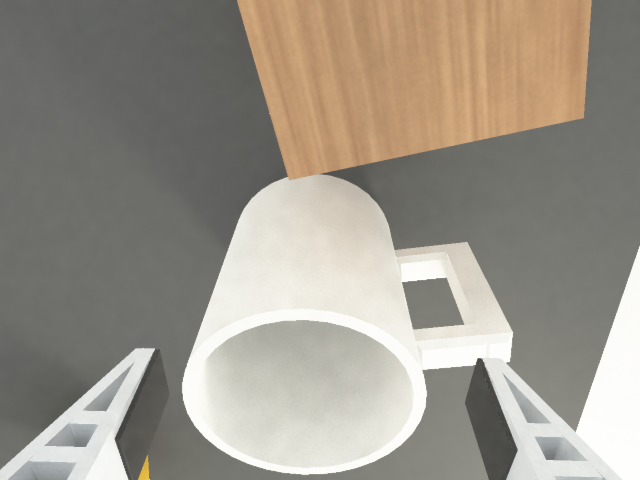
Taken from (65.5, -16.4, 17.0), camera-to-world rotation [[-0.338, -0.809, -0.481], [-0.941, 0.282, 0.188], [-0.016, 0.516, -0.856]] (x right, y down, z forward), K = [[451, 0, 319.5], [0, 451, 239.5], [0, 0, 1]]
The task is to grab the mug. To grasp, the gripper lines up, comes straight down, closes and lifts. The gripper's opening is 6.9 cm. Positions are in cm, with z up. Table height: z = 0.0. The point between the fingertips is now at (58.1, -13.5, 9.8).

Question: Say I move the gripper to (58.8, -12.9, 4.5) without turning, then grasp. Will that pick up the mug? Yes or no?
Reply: No

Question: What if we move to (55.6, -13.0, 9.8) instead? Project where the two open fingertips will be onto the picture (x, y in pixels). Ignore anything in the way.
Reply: (198, 442) and (468, 449)

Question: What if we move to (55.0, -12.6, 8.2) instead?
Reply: (209, 407) and (442, 414)

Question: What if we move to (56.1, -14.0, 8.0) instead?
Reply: (236, 366) and (481, 373)
